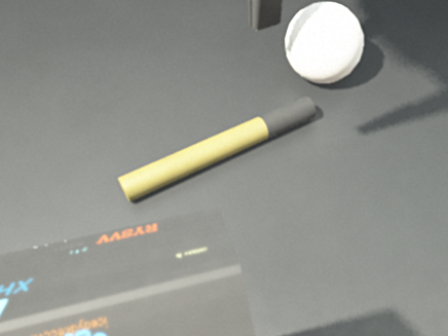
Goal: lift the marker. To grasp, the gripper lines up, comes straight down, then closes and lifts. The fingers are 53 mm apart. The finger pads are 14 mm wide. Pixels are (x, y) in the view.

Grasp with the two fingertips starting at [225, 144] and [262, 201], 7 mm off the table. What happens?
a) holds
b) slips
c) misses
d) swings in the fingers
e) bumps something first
e
